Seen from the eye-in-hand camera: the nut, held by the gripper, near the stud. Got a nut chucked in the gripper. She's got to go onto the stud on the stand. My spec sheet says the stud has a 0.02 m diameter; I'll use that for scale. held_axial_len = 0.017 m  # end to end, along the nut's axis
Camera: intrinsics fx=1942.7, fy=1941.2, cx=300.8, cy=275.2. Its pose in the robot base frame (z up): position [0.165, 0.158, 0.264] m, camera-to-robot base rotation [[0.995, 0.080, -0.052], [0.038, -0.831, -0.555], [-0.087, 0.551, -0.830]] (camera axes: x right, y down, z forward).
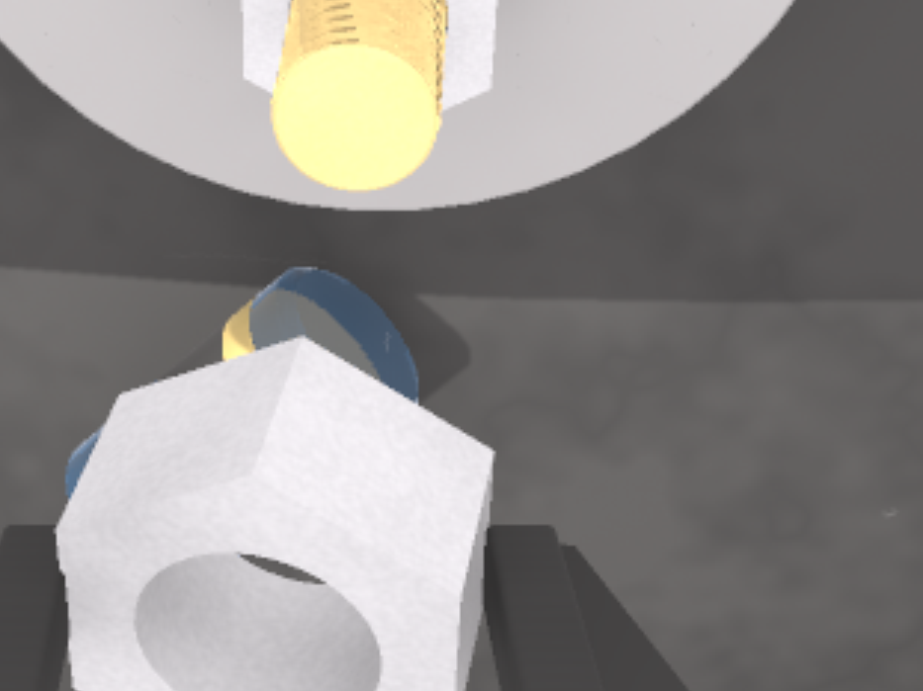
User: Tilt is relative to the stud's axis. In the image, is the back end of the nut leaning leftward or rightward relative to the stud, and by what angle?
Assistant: Leftward, 8°
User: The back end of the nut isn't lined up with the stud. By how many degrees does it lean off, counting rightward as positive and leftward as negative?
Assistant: -8°
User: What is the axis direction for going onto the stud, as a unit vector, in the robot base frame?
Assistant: [0.00, 0.00, -1.00]
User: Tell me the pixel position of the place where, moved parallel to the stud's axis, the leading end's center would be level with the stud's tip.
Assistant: (354, 122)
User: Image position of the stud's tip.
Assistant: (354, 122)
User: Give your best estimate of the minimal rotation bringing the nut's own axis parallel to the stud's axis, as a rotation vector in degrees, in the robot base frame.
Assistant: [-4, 8, 0]
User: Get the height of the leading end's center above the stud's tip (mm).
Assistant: 67.3 mm
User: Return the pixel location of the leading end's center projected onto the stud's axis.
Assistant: (304, 500)
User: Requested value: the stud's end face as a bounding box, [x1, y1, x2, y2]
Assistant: [277, 52, 432, 189]
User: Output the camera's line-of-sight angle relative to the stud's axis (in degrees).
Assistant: 29°
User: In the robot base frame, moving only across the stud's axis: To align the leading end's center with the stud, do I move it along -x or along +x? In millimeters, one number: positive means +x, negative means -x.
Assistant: 0.0
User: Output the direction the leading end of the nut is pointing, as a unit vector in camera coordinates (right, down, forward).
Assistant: [0.23, -0.59, 0.77]
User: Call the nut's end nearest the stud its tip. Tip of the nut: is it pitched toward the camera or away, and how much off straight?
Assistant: Toward, 4°
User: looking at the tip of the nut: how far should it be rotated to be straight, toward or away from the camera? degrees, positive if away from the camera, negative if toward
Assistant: +4°
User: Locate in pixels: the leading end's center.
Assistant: (304, 500)
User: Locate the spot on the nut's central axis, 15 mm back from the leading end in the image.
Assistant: (262, 627)
